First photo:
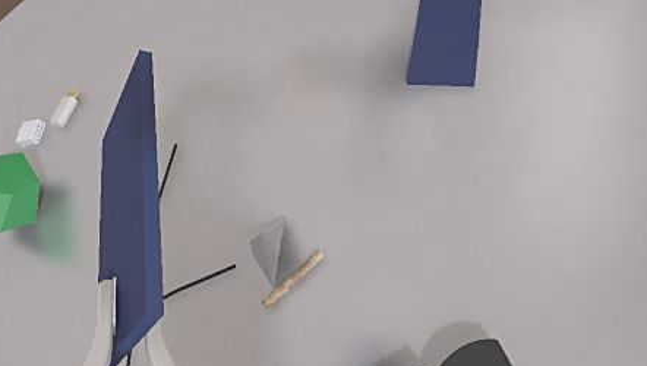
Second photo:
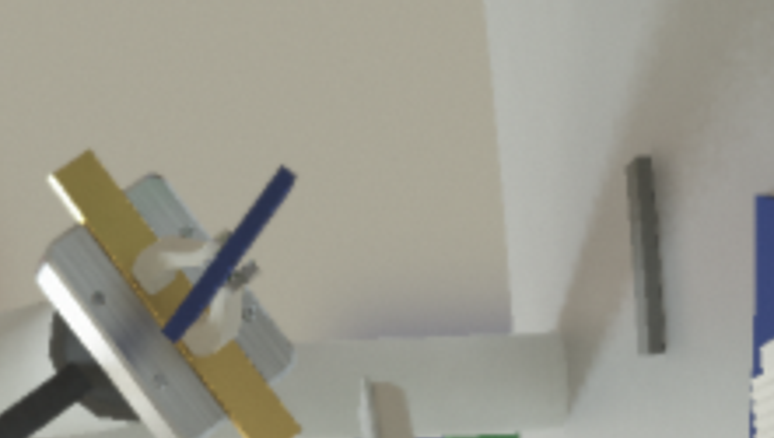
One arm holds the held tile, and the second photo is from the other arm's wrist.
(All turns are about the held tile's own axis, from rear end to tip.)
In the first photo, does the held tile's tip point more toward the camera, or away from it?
Away
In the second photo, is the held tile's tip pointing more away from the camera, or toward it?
Toward
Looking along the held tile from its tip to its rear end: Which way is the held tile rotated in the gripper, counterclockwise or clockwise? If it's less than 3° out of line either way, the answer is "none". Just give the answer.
Counterclockwise
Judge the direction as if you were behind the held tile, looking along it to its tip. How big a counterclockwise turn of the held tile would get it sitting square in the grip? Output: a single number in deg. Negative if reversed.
+16.9
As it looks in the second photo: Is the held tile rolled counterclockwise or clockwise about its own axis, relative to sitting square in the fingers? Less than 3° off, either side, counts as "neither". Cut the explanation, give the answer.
Counterclockwise
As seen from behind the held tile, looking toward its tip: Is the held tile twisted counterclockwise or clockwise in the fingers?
Clockwise
